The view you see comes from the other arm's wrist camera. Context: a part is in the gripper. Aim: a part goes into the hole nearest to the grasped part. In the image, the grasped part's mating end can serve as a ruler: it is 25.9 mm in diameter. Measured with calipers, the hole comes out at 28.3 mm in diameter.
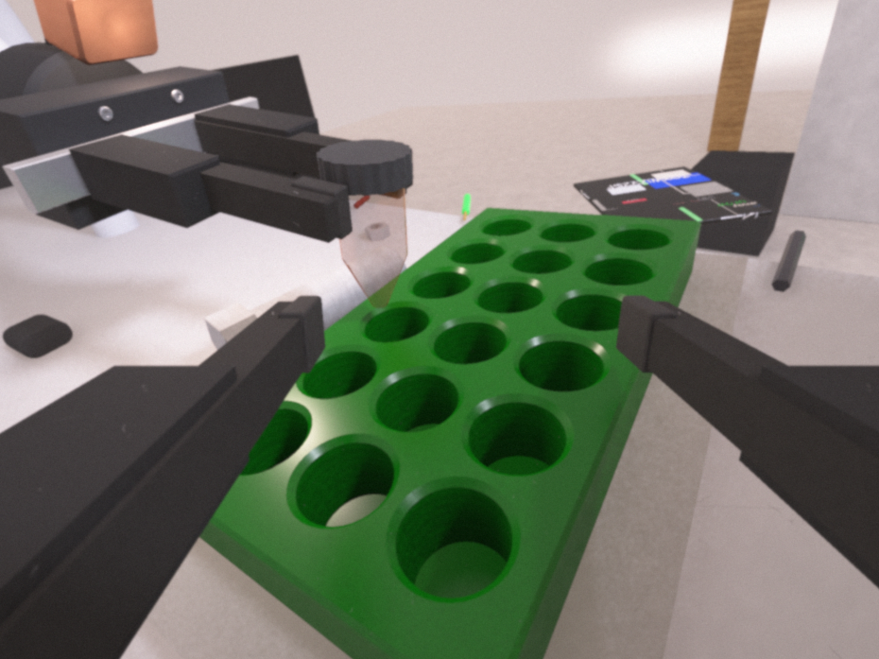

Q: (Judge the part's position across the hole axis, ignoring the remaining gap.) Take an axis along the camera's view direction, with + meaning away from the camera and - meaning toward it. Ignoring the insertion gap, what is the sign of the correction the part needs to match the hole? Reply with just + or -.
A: -
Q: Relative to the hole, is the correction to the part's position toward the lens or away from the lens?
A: Toward the lens
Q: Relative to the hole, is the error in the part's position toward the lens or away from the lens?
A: Away from the lens
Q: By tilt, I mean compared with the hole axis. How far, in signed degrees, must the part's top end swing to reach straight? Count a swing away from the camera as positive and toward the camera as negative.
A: +4°
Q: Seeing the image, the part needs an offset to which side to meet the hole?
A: The right
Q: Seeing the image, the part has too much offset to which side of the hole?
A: The left
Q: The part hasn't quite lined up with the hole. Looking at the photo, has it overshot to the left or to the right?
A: It has overshot to the left.
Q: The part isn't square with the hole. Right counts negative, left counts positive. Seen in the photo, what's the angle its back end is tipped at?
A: -7°
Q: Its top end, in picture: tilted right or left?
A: right
